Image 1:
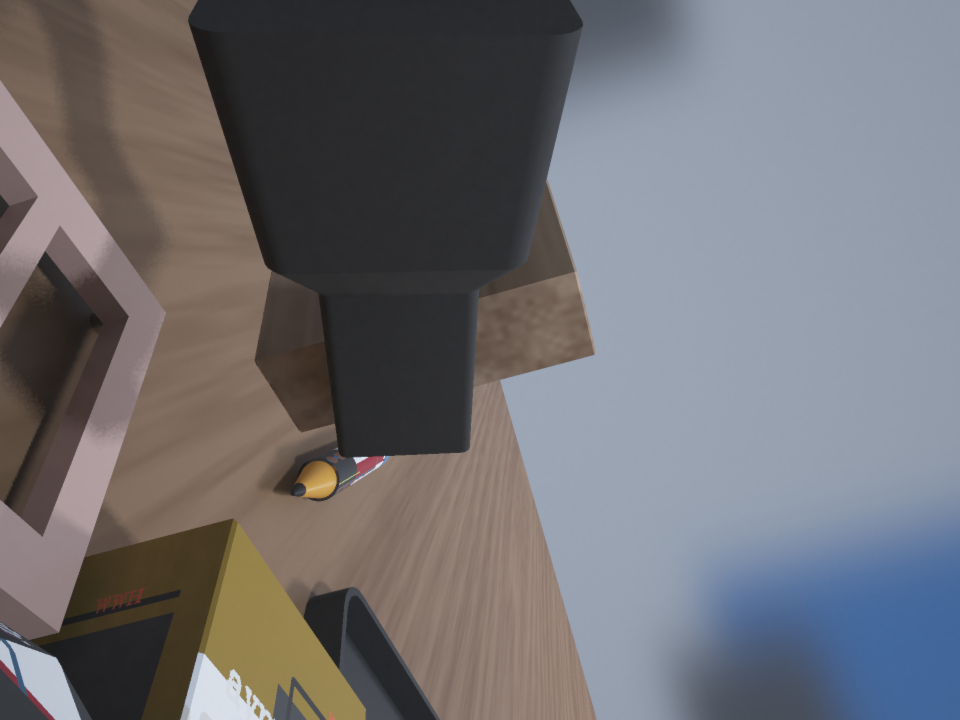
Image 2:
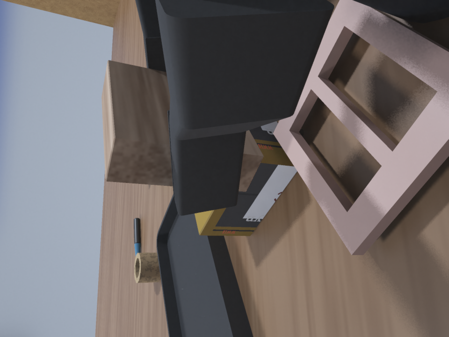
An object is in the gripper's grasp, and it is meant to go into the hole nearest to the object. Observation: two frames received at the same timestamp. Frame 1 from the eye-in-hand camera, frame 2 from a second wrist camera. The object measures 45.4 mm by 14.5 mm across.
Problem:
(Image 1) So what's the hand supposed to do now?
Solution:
It's lined up and straight, so slide it straight in.
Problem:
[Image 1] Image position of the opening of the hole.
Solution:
[52, 365]
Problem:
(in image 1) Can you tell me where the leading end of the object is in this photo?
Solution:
[292, 299]
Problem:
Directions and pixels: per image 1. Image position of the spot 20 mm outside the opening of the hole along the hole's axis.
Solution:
[164, 333]
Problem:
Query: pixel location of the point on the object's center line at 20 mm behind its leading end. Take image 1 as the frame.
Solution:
[412, 264]
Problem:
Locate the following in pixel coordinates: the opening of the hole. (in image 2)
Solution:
[327, 145]
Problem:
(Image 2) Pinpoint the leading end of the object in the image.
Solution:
[234, 132]
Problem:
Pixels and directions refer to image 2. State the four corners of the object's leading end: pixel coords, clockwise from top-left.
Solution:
[223, 84], [264, 156], [246, 191], [212, 115]
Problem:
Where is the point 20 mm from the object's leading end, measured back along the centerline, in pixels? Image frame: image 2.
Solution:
[180, 124]
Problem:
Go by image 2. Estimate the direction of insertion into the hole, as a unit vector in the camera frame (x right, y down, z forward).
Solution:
[0.90, 0.09, 0.42]
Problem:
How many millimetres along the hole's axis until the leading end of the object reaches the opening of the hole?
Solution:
41.8 mm
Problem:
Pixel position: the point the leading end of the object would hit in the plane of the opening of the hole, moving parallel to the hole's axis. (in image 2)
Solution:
[326, 146]
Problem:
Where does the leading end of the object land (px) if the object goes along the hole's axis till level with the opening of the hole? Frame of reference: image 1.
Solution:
[54, 368]
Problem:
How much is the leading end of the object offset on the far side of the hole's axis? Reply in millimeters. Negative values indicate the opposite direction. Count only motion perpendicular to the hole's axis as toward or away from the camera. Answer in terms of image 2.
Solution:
0.3
